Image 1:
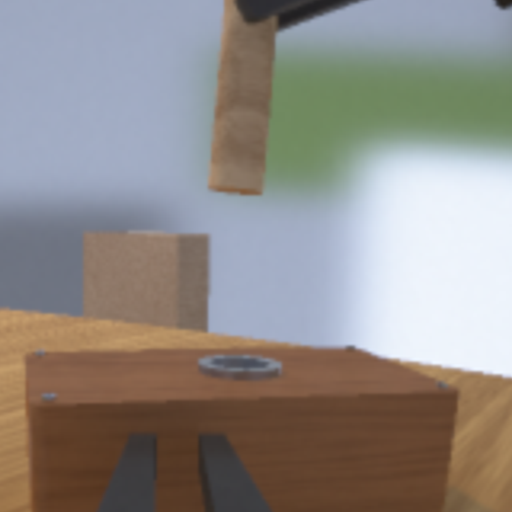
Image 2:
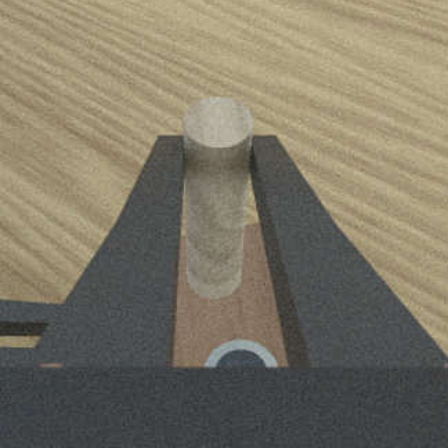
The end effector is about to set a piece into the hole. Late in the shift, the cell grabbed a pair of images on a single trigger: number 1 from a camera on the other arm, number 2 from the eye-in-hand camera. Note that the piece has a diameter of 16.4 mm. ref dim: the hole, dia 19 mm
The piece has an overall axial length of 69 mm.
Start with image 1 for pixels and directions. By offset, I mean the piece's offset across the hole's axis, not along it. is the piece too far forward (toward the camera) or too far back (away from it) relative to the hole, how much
too far forward, 8.1 mm
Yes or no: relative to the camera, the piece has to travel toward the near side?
No
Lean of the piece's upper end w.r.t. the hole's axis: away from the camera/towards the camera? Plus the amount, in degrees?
3 degrees away
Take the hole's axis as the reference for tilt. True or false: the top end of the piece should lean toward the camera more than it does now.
True
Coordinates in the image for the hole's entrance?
(239, 362)
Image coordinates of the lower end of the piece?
(235, 191)
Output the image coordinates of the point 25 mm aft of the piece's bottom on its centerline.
(242, 110)
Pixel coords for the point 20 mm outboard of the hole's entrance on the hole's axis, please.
(242, 300)
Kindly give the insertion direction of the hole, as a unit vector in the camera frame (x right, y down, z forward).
[-0.01, 0.96, 0.26]
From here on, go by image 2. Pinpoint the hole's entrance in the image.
(241, 373)
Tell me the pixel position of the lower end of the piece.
(213, 274)
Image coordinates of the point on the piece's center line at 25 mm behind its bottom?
(215, 227)
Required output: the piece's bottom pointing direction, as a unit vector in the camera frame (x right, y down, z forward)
[0.00, 0.68, 0.73]
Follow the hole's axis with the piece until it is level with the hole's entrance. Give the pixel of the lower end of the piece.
(219, 363)
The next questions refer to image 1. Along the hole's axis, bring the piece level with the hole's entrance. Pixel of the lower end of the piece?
(230, 367)
